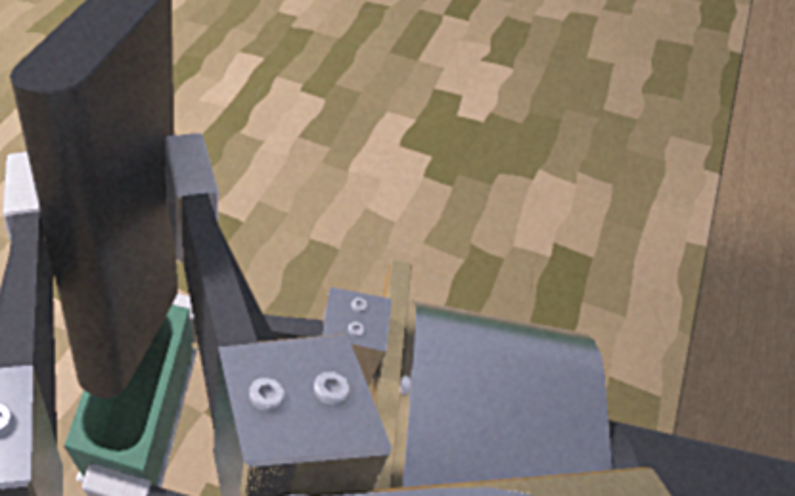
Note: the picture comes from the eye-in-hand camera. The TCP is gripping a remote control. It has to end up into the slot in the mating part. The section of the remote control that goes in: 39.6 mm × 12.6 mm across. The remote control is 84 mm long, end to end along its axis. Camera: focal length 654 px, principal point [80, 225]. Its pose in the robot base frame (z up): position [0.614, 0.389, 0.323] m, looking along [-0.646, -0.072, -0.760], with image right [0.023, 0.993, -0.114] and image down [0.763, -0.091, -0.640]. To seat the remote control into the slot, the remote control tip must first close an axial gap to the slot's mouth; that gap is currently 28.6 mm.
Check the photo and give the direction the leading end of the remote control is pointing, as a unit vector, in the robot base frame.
[0.09, 0.00, -1.00]
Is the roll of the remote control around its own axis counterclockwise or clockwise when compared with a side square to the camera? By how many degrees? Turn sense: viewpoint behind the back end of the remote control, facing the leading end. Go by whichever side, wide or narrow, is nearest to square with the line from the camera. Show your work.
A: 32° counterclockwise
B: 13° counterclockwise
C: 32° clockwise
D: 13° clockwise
Across its leading end, its midline runs from [107, 324] to [152, 341]
Square to the camera, that would run from [104, 334] to [154, 330]
So it's rolled about 32° clockwise
So: C
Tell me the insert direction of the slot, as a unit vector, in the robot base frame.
[-0.09, 0.05, -0.99]
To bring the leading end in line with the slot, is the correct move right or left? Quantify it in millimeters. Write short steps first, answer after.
Leading end at [129, 332], slot at [129, 373]
Gap along the axis ≈ 28.6 mm
Pushed straight in, it lands at [139, 375]
Its miss has a component of 9.4 px right
Scale that way ≈ 3.47 px/mm
Offset = 9.4 / 3.47 = 2.7 mm
So: left, 2.7 mm
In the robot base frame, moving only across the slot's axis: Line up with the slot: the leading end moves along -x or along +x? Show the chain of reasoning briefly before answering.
Move right ≈ -2.7 mm, along [-0.15, 0.99, 0.06]
Move to the far side ≈ 1.3 mm, along [-0.99, -0.15, 0.08]
x: -2.7 × -0.15 + 1.3 × -0.99 = -0.9 mm
So: -x
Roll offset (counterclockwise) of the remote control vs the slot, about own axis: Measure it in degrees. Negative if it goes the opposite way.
-9
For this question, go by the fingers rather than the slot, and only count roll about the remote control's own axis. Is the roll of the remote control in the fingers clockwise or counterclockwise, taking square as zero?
clockwise
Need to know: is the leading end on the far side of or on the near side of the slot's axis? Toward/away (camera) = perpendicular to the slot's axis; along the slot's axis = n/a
near side
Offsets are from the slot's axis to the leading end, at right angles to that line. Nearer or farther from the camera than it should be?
nearer
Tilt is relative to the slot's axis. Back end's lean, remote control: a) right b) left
a
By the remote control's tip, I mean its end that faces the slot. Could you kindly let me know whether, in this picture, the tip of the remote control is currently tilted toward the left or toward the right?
The tip is tilted toward the left.
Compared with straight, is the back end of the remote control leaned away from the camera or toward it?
Away from the camera
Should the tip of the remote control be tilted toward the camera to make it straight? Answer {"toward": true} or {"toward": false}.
{"toward": false}
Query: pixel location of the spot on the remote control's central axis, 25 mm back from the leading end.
[122, 266]
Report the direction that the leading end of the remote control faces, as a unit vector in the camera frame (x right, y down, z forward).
[0.12, 0.71, 0.70]
